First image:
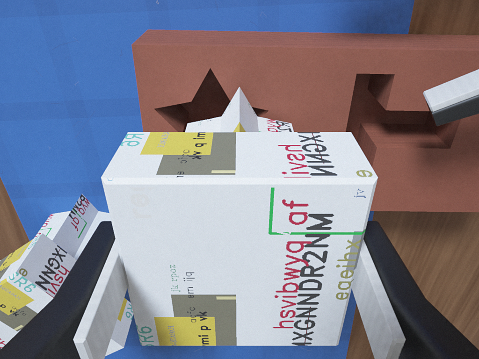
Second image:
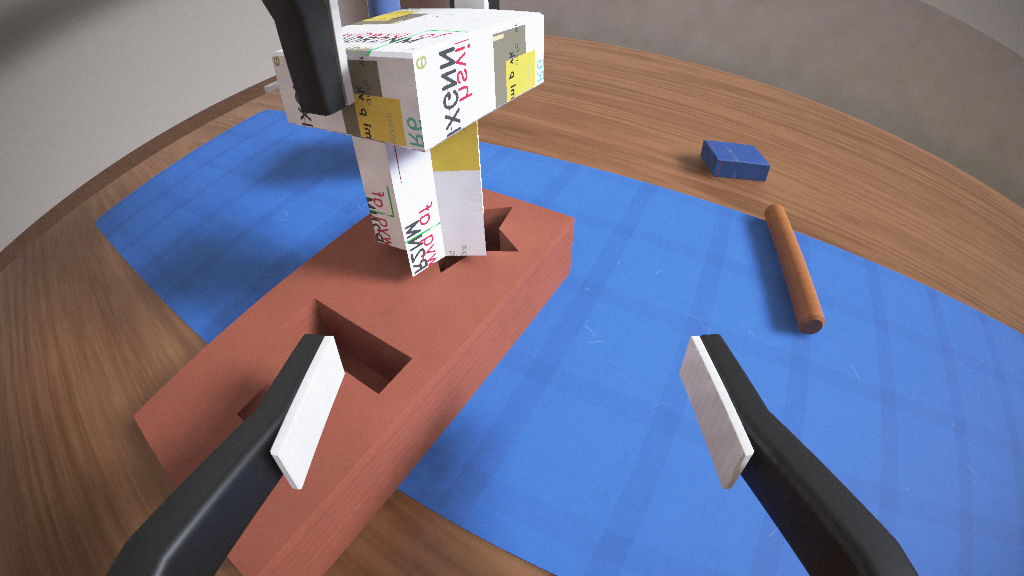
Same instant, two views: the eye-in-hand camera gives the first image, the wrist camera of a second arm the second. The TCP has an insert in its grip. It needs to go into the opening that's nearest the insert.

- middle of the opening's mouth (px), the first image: [211, 126]
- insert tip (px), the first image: [239, 138]
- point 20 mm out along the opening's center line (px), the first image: [208, 149]
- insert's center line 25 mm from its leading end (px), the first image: [239, 169]
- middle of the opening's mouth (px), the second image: [463, 230]
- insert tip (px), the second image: [436, 236]
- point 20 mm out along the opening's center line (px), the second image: [458, 185]
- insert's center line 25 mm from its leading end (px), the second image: [426, 176]
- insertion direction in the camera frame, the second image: [0.02, 0.72, 0.70]
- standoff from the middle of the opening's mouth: 3.6 mm
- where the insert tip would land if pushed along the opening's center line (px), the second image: [437, 244]
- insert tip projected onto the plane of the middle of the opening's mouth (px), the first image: [239, 134]
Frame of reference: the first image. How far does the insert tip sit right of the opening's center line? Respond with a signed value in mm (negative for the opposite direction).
11.8
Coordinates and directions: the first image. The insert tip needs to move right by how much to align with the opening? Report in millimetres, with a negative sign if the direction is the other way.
-11.8
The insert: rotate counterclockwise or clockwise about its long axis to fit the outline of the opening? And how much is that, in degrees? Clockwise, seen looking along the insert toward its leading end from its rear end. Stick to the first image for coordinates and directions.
clockwise, 1°
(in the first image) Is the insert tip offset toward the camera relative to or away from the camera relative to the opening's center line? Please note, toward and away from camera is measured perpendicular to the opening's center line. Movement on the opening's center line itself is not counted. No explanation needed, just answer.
away
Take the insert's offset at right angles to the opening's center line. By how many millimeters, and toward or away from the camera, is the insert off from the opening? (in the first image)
2.7 mm away from the camera.
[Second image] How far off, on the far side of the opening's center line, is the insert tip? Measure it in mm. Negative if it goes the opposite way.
-6.1
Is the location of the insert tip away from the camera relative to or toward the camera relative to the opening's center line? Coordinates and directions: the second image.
toward
